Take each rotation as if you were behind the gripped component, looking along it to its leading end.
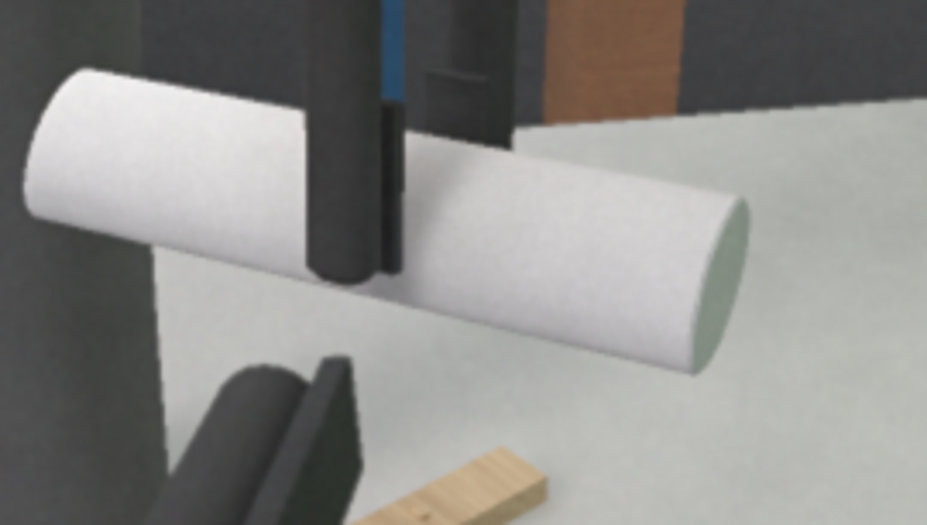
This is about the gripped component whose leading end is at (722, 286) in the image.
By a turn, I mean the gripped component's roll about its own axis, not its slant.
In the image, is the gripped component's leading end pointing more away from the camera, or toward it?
toward
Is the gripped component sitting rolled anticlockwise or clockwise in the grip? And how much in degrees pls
anticlockwise, 32°
